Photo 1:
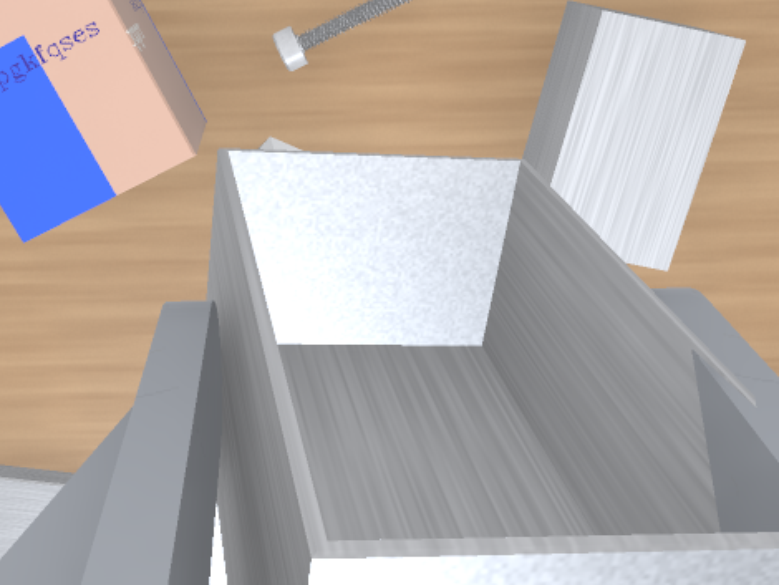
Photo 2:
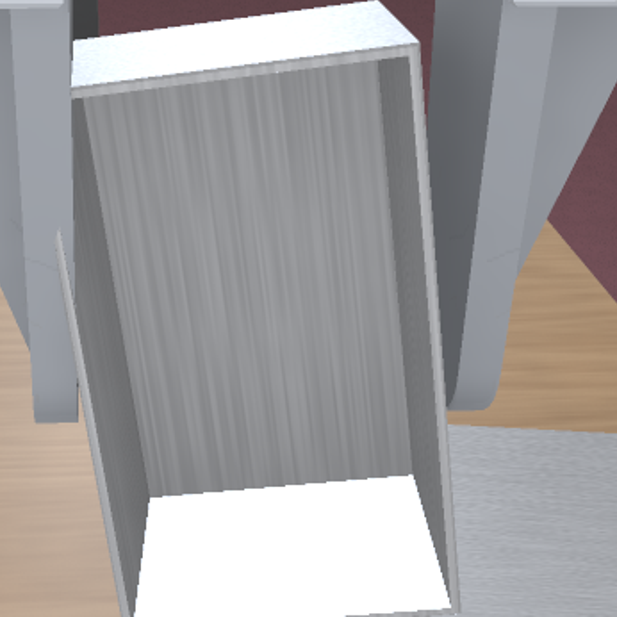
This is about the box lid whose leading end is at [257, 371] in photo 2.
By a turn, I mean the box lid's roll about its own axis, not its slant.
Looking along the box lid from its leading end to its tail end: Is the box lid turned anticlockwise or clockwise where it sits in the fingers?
anticlockwise
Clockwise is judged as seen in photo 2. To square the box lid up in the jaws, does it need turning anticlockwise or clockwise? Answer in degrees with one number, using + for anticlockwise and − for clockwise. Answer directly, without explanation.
-8
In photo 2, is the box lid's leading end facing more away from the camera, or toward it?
toward
